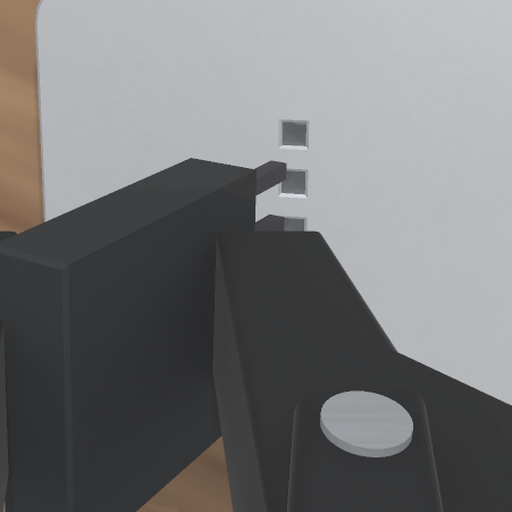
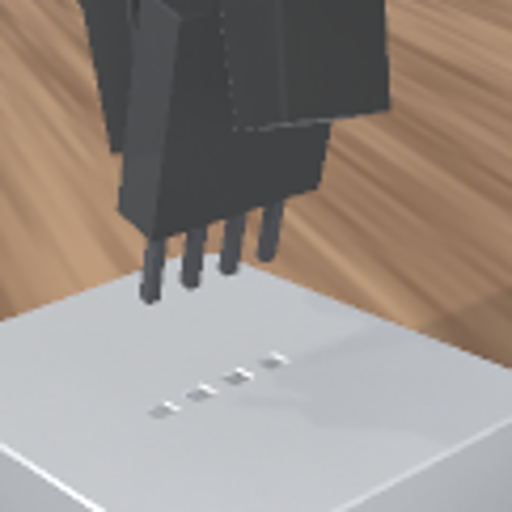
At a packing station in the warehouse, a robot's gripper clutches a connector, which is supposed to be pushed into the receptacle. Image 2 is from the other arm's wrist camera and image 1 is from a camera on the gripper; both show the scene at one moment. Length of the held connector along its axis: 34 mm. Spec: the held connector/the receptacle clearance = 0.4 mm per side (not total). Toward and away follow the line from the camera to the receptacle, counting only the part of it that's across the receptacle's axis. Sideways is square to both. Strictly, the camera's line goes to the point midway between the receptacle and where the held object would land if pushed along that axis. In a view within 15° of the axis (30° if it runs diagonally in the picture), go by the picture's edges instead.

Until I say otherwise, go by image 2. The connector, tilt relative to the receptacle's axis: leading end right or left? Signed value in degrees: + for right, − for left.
-10.8

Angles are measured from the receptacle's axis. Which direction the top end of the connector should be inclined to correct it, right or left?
It should be inclined to the left.

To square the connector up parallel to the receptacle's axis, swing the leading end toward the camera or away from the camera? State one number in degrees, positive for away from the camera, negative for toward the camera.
-14.3

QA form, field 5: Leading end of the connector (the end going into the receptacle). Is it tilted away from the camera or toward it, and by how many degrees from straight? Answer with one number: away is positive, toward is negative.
14.3°

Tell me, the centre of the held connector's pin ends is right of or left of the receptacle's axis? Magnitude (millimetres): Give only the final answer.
0.0 mm

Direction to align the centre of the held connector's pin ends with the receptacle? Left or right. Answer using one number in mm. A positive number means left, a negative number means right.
0.0

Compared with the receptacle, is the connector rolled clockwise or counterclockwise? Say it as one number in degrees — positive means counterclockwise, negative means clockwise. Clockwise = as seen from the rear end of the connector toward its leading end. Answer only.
-1.4
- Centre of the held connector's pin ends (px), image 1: (275, 249)
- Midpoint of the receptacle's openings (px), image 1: (292, 207)
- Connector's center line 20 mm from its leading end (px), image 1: (154, 329)
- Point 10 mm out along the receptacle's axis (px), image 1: (276, 238)
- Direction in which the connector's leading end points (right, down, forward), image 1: [0.58, -0.22, 0.78]
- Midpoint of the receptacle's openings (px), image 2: (217, 384)
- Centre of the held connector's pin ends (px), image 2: (208, 277)
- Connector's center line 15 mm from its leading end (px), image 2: (227, 157)
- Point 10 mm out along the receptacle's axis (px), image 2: (210, 299)
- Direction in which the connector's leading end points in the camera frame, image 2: [-0.13, 0.83, 0.54]
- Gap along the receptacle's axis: 12.3 mm
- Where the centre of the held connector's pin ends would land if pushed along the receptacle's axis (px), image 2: (217, 383)
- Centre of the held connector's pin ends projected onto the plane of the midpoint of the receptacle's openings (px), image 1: (295, 209)

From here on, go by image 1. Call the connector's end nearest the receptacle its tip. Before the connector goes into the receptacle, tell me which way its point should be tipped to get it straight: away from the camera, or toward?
Away

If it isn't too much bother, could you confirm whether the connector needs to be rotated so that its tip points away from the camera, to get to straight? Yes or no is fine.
Yes
